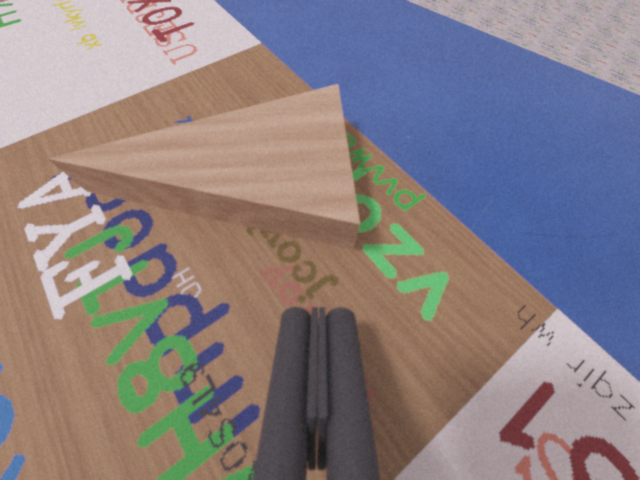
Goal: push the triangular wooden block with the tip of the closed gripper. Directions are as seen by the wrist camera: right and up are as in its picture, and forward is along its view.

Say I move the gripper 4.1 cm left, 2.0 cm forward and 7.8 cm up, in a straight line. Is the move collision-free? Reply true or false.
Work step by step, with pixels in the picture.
Path of the gripper's tip: (318, 331) to (215, 117)
Height above the table: 0.9 cm to 2.7 cm
After 4.2 cm, a finger hits the triangular wooden block at (296, 210).
Answer: false
